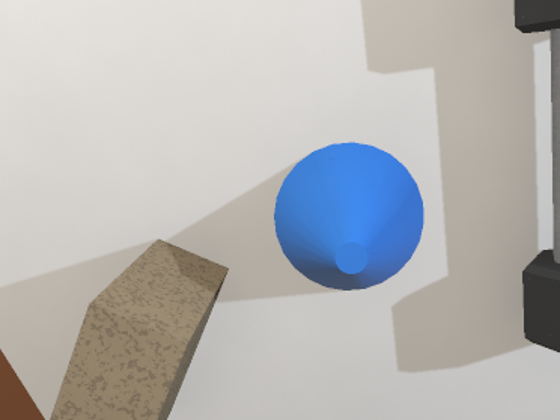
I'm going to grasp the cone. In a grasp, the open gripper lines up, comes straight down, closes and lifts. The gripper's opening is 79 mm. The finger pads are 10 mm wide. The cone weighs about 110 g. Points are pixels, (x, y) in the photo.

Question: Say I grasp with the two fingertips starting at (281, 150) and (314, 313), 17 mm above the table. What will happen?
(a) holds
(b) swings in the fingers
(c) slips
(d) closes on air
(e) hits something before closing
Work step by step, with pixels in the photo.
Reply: Way in: clear.
The fingers overlap it by 24 mm from their tips.
They meet a corner or a slope.
That's too steep for friction to hold.
Answer: c
